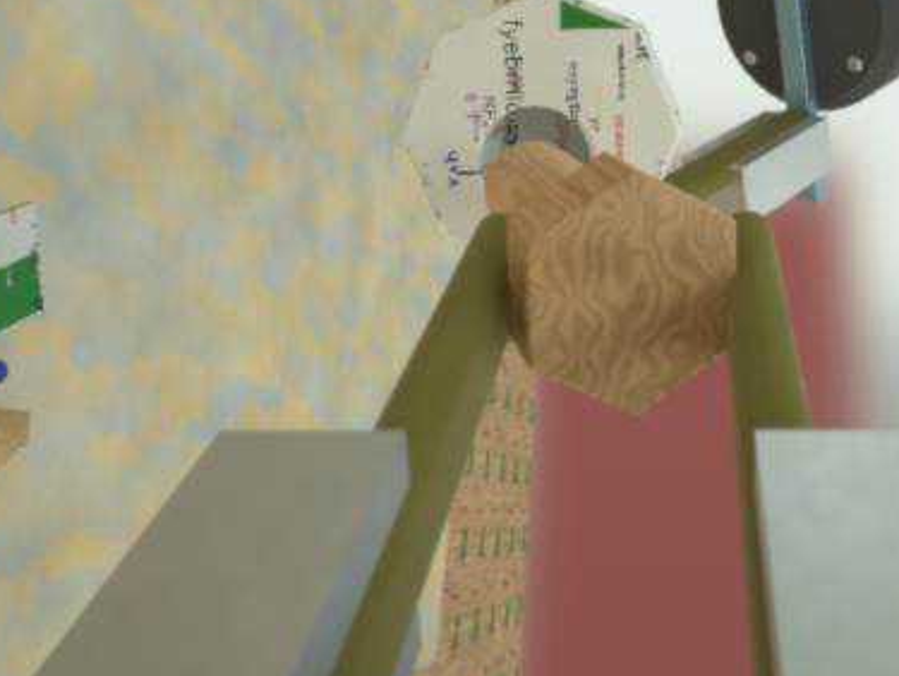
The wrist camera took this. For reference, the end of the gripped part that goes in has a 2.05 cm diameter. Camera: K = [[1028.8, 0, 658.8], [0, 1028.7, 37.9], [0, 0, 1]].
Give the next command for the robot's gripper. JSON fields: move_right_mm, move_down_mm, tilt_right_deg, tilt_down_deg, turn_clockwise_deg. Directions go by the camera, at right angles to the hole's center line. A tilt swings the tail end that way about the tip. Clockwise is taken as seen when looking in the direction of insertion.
{"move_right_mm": -2.7, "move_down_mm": -1.5, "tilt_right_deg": -19, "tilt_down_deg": 1, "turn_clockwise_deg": 0}
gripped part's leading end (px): [532, 188]
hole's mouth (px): [534, 162]
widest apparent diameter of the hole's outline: 111 px
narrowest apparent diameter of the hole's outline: 109 px
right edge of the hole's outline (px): [590, 162]
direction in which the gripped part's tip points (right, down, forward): [-0.30, -0.04, 0.95]
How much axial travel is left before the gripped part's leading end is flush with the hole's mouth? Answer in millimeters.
Hard to tell when looking along the axis: about 1 to 26 mm. A look from the side would help.
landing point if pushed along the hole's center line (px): [546, 168]
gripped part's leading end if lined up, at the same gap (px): [519, 181]
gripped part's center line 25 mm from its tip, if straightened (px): [512, 217]
